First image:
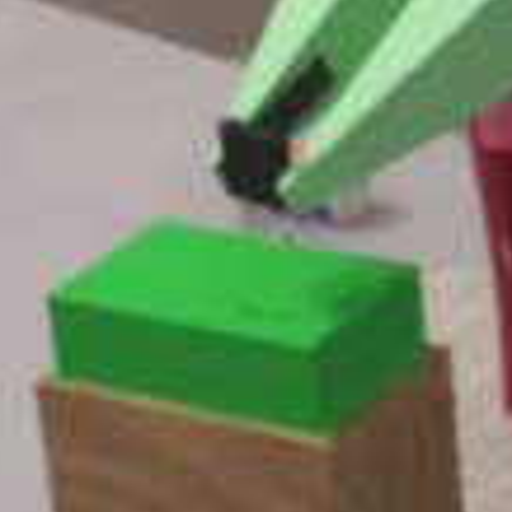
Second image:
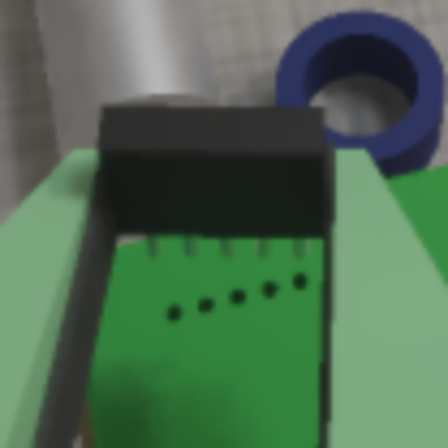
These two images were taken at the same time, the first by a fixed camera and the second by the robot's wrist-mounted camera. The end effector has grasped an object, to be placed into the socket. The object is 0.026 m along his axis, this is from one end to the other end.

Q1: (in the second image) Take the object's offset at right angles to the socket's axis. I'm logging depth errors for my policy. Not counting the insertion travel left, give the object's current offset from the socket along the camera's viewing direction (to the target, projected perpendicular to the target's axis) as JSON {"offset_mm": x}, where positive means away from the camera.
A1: {"offset_mm": -2.1}
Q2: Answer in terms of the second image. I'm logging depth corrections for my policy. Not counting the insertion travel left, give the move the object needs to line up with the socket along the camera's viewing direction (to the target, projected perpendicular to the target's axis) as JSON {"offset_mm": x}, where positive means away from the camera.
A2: {"offset_mm": 2.1}
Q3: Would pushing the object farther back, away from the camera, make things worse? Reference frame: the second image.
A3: No
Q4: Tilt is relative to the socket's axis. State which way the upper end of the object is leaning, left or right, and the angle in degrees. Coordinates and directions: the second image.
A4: Right, 2 degrees
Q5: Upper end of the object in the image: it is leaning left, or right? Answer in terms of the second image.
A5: right
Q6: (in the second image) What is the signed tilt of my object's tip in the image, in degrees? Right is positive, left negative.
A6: -2°
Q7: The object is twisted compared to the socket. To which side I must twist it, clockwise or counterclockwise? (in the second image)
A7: Counterclockwise
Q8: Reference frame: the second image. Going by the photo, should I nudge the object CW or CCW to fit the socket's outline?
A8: Nudge it 15° CCW.
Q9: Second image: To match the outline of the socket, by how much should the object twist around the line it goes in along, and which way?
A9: Anticlockwise, 15°.
